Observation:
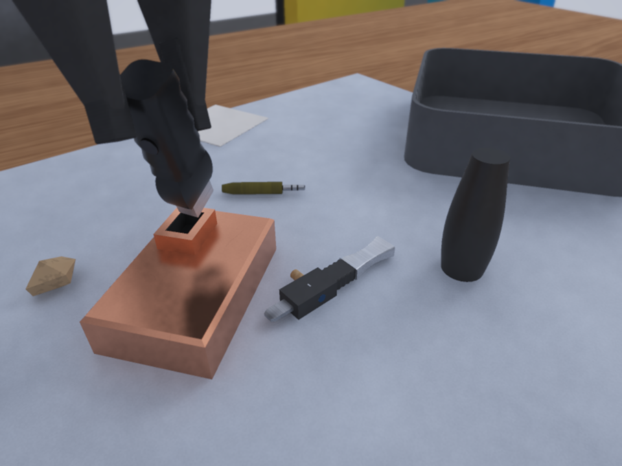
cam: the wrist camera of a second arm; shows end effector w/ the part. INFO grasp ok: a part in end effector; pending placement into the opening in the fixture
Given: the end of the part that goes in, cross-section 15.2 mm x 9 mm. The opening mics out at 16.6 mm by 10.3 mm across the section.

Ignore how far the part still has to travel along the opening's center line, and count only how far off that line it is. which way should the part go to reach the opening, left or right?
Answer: left

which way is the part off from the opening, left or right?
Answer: right

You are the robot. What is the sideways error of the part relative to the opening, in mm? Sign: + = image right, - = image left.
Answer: +6.7 mm

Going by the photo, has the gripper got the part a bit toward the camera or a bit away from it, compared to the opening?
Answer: A bit toward the camera, 4.3 mm.

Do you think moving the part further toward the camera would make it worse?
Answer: Yes

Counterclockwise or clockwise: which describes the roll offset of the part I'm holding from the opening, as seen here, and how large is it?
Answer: Clockwise, 6°.

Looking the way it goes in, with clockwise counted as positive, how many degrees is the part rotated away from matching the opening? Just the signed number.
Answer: +6

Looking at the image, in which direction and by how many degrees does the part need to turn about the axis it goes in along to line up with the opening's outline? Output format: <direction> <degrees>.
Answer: counterclockwise 6

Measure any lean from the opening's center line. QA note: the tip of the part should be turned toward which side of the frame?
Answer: Left

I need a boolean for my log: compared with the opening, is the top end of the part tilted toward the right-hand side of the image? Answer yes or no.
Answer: no

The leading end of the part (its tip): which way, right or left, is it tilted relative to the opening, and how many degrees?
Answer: Right, 9°

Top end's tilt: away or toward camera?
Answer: toward
